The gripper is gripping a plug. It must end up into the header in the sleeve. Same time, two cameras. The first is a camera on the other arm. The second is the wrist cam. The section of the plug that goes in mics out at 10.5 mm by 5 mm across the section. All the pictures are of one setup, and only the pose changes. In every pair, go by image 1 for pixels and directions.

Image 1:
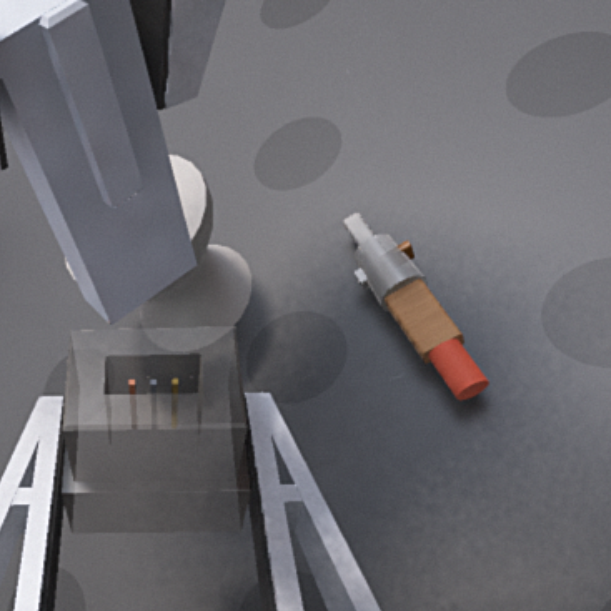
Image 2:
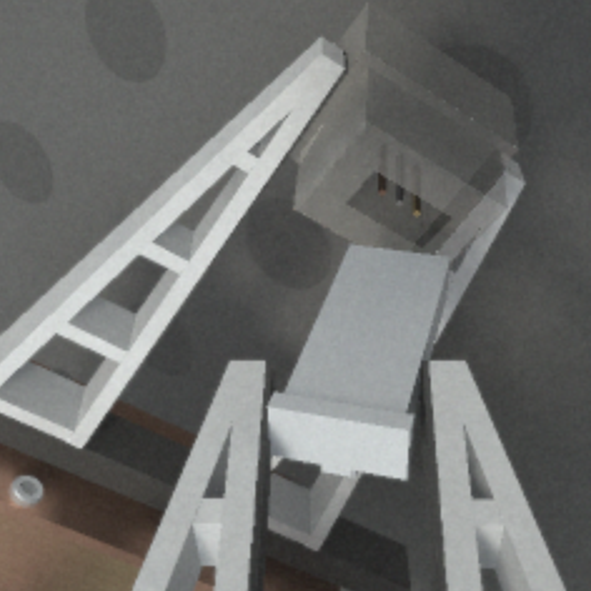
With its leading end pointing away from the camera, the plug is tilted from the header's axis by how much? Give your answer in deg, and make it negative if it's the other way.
0

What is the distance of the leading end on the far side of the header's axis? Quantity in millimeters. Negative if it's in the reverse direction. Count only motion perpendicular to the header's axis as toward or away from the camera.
1.5

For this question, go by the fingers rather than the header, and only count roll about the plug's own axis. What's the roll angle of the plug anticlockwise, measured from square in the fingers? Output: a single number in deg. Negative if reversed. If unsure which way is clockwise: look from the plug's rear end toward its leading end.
-1
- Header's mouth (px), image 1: [153, 374]
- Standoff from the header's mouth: 12.7 mm

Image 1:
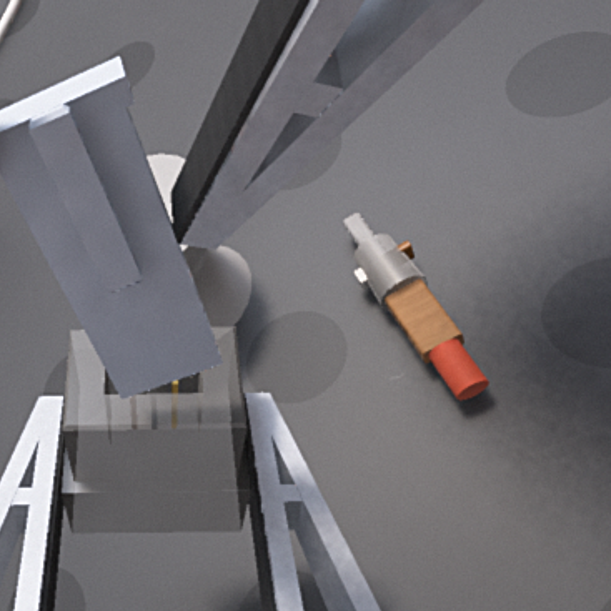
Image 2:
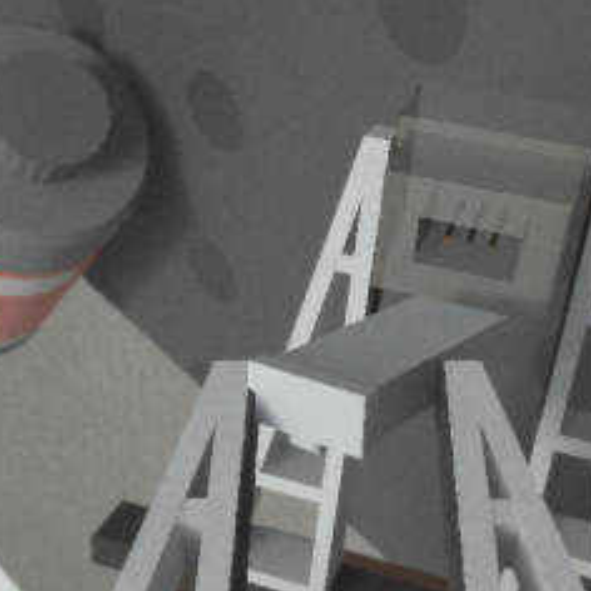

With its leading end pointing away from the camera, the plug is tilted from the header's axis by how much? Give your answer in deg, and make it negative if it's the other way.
-12

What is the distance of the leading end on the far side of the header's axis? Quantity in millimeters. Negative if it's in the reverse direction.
-5.0

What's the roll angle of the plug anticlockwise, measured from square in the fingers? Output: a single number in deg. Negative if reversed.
-4
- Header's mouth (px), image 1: [153, 374]
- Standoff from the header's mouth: 7.4 mm
